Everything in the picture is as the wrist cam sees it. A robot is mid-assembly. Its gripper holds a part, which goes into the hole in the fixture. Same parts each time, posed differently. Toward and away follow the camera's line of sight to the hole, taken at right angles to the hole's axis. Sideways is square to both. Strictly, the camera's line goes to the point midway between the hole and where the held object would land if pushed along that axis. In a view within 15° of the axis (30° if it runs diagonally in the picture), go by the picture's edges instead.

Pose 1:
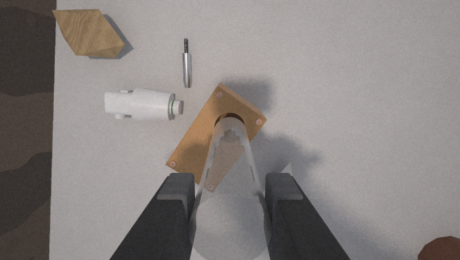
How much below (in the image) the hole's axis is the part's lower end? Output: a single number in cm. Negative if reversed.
-0.02
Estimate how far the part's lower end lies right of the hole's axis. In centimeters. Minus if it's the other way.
0.02
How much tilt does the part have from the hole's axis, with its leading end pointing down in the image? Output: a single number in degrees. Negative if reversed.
0

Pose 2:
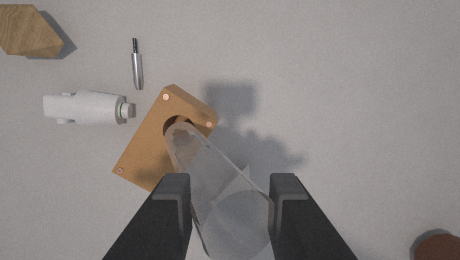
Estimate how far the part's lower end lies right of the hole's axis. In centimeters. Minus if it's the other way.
0.38
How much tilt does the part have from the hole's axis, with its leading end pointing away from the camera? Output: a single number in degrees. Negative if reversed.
8

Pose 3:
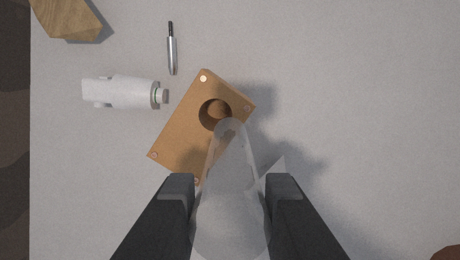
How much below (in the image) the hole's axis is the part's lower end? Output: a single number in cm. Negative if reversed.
1.36
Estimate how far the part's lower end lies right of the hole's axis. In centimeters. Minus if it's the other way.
1.17
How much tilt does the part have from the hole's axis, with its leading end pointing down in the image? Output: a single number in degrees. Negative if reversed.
0
